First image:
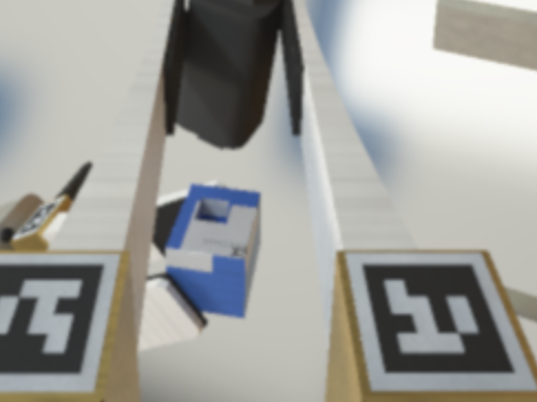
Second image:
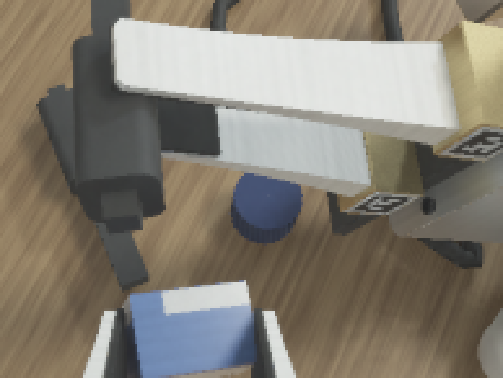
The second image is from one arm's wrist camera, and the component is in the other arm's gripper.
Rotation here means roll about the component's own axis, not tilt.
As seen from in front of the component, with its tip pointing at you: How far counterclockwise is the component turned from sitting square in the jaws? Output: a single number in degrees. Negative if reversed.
27
